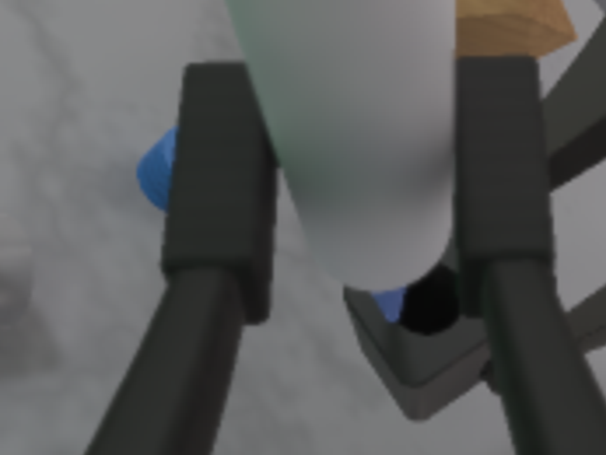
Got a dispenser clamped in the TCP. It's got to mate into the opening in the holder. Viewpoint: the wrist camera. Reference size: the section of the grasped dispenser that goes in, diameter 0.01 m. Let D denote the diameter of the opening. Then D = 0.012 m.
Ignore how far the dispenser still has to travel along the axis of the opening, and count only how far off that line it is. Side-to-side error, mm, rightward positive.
-5 mm
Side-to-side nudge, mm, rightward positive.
5 mm
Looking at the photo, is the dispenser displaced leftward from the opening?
Yes
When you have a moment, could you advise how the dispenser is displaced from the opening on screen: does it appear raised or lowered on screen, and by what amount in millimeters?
Lowered, 3 mm
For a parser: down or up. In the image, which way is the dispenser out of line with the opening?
down
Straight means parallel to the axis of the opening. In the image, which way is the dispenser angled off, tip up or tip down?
Tip down
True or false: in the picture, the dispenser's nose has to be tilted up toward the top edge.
True
